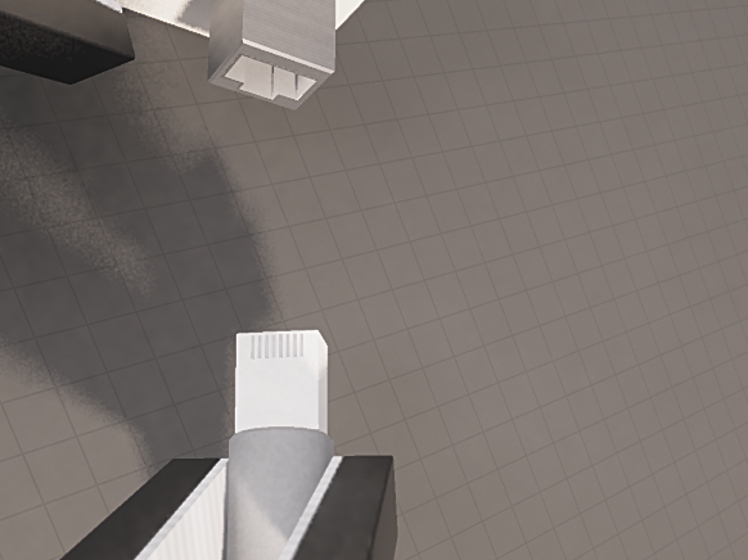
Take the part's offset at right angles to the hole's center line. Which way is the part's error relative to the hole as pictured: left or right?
Right
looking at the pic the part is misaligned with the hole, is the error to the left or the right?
to the right
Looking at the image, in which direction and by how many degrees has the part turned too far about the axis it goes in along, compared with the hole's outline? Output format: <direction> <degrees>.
counterclockwise 37
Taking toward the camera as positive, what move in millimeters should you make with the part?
-5 mm
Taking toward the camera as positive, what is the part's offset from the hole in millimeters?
5 mm
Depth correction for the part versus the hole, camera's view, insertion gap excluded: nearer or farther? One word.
farther
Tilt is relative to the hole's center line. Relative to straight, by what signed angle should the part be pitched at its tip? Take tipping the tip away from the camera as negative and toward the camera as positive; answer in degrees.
+3°
